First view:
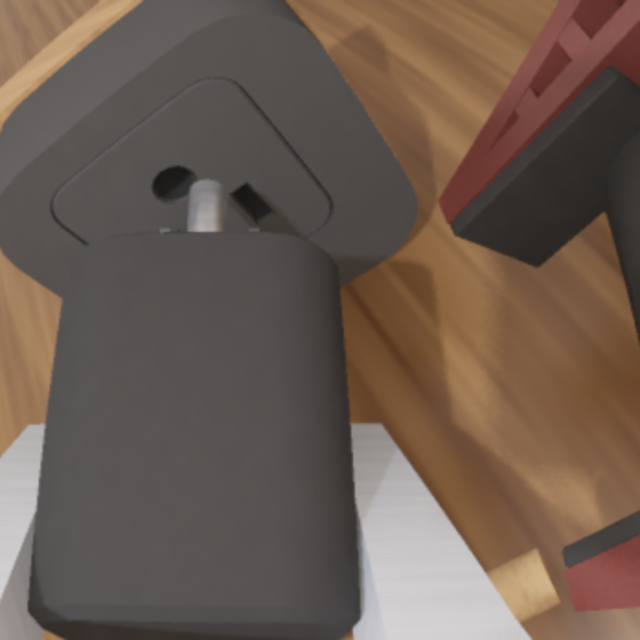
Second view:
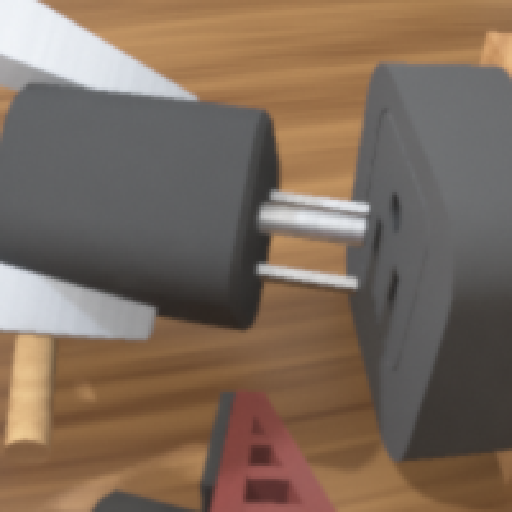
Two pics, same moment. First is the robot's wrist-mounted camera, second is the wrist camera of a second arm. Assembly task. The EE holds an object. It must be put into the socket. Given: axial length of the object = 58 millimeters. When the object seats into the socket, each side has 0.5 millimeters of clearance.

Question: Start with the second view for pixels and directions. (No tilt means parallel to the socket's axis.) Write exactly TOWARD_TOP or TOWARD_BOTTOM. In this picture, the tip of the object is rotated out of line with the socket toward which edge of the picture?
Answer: TOWARD_BOTTOM

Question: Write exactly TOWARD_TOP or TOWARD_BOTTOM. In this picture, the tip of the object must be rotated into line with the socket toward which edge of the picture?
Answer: TOWARD_TOP

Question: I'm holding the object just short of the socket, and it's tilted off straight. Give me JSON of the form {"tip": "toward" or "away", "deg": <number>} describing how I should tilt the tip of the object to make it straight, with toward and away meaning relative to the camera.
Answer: {"tip": "away", "deg": 13}

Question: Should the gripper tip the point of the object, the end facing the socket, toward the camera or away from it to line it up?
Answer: Away from it

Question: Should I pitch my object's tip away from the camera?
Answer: Yes.

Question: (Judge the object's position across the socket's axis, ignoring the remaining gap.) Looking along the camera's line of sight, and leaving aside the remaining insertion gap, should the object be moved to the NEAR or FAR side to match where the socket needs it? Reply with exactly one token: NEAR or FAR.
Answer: FAR
